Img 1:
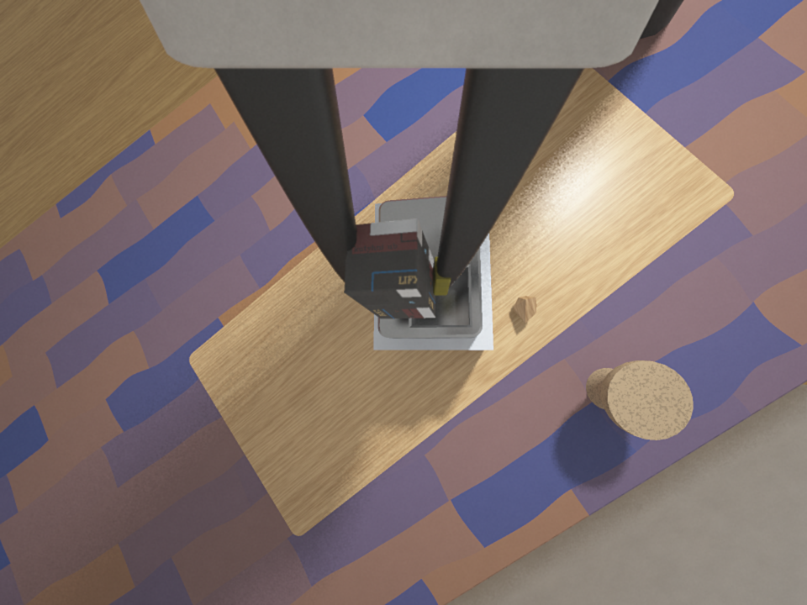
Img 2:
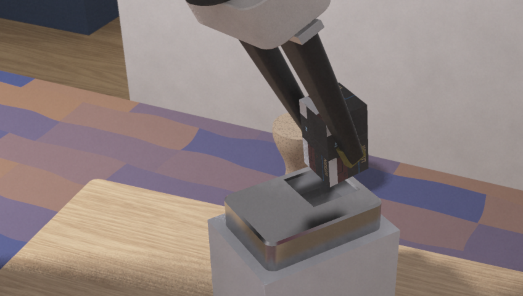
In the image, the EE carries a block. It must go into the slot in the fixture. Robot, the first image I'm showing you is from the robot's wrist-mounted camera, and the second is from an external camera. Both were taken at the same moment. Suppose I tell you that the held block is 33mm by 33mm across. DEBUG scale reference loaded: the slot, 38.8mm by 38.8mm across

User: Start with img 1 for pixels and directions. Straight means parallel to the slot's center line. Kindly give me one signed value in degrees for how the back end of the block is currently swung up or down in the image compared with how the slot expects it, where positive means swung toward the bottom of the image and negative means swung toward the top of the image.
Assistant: -7.3°
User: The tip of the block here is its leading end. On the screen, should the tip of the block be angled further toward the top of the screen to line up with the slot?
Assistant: Yes
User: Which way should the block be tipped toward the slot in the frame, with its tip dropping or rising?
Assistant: rising
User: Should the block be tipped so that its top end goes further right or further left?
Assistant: right
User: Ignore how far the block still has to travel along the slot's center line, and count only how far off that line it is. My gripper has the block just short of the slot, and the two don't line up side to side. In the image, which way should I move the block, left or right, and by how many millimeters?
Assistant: Right, 17.4 mm
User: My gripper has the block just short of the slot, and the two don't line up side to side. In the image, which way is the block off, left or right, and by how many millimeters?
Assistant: Left, 17.4 mm
